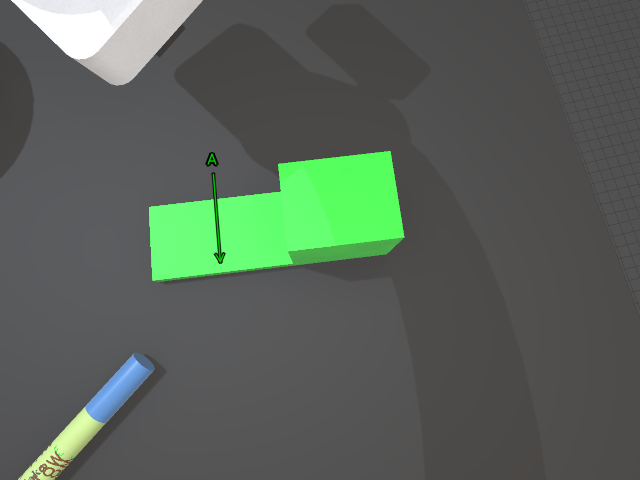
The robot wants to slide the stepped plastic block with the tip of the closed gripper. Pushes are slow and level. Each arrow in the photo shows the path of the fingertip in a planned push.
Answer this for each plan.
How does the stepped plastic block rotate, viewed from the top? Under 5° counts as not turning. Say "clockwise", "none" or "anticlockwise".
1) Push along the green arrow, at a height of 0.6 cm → anticlockwise
